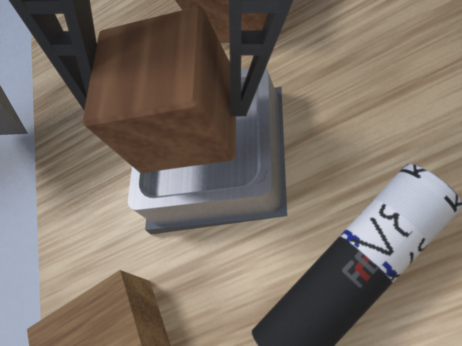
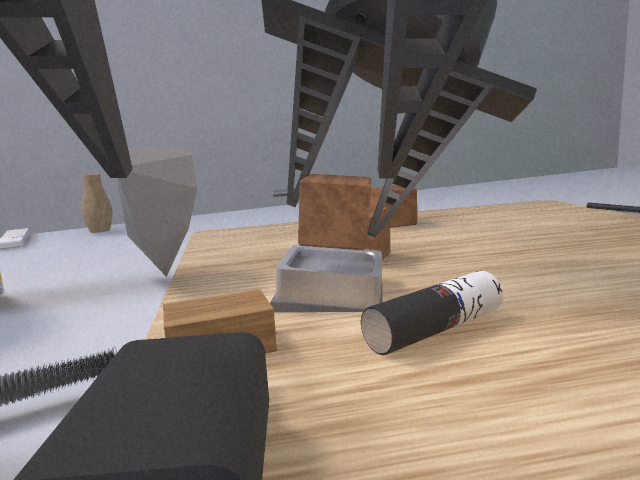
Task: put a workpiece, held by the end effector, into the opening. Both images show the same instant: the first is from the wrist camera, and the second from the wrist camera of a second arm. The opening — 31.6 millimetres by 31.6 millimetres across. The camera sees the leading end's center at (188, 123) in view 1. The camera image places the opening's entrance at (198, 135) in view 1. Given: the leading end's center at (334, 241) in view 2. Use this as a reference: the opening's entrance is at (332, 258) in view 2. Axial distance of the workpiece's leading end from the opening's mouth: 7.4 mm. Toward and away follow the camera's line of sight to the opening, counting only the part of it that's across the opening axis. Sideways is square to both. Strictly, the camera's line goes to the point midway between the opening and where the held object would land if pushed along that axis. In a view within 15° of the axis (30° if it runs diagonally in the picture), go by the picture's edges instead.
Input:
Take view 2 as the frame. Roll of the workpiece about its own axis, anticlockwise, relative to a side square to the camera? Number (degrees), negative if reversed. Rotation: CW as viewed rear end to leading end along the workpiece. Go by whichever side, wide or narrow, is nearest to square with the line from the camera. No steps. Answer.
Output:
-5
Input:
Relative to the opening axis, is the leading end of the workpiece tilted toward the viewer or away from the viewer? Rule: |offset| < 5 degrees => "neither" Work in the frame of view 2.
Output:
neither
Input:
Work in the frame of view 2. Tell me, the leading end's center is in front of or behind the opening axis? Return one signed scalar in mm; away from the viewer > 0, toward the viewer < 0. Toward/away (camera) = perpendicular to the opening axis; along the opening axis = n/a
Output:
-0.7
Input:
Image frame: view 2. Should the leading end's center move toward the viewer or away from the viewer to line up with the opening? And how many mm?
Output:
away, 0.7 mm
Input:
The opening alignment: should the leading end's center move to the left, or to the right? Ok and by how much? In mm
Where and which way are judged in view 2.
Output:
left, 0.2 mm
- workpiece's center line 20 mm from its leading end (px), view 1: (152, 75)
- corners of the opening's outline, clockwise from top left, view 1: (151, 97), (255, 77), (257, 182), (140, 196)
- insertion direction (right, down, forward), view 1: [0.31, 0.42, 0.85]
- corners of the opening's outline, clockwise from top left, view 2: (300, 246), (373, 252), (372, 273), (286, 266)
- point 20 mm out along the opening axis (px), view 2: (335, 209)
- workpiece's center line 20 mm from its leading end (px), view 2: (337, 190)
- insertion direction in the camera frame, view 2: [-0.05, 0.97, 0.22]
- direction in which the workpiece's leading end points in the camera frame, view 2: [-0.04, 0.97, 0.22]
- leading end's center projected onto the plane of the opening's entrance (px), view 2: (333, 259)
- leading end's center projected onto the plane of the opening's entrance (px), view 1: (199, 137)
